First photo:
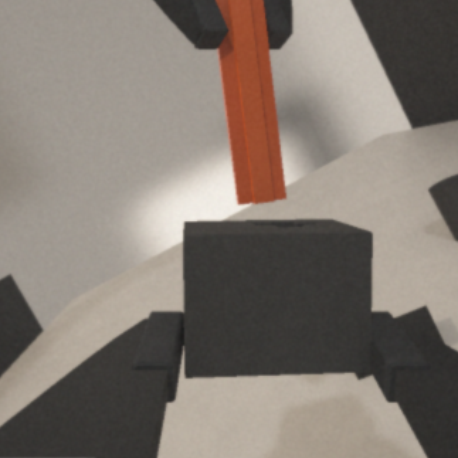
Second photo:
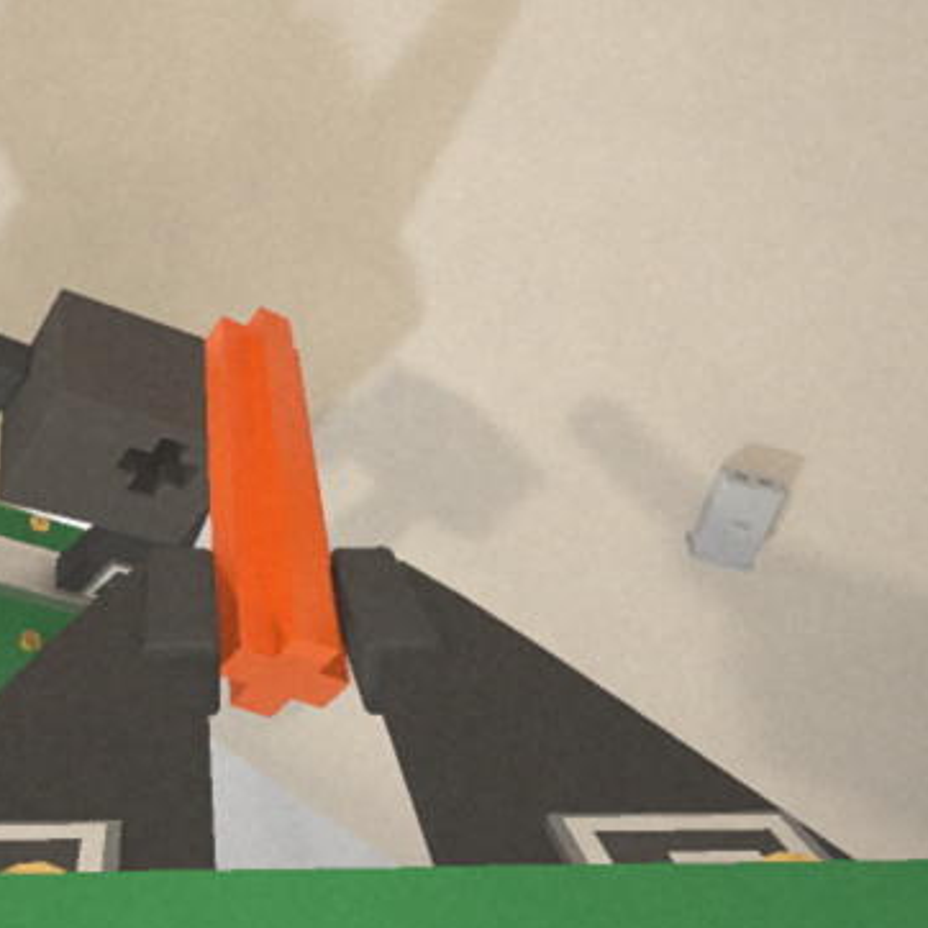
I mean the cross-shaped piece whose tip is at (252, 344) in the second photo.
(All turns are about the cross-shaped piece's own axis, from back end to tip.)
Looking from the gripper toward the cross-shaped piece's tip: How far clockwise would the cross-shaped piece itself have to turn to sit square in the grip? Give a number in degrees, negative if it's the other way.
-28.7
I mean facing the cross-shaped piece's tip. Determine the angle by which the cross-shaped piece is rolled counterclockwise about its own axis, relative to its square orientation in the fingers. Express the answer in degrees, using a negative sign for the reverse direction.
28.7
